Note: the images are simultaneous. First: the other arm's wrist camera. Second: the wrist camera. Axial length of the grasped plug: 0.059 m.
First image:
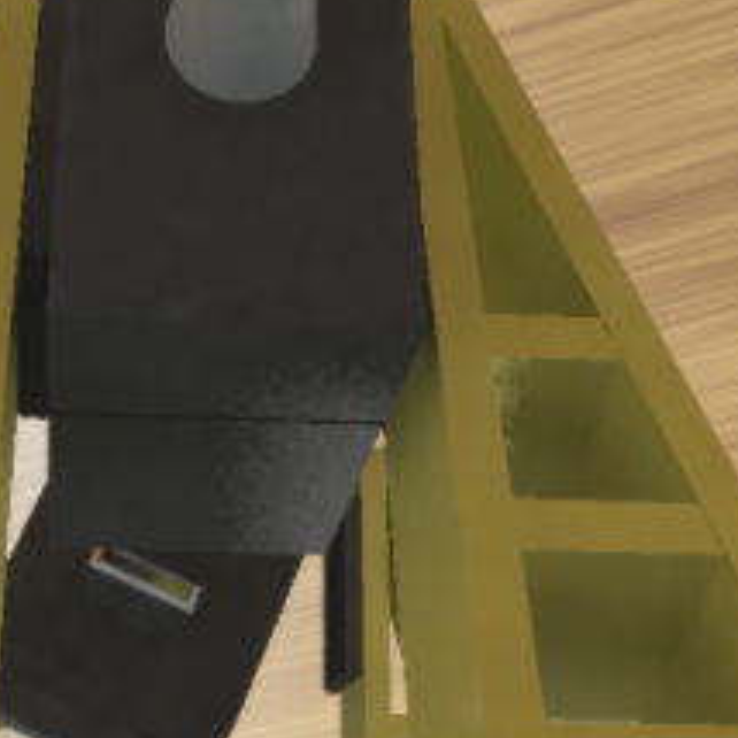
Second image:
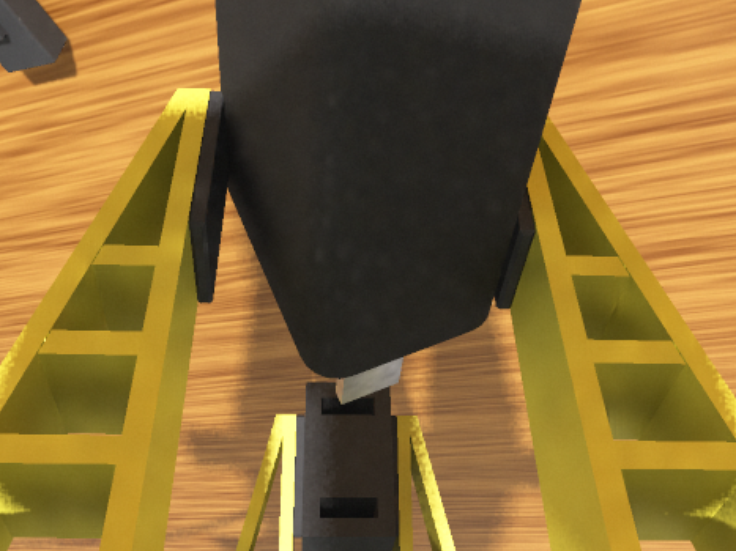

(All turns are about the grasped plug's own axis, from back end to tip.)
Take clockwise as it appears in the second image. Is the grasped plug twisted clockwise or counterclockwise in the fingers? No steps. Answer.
Counterclockwise
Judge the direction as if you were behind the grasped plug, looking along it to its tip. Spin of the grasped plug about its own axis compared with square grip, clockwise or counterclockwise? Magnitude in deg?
Counterclockwise, 23.0°
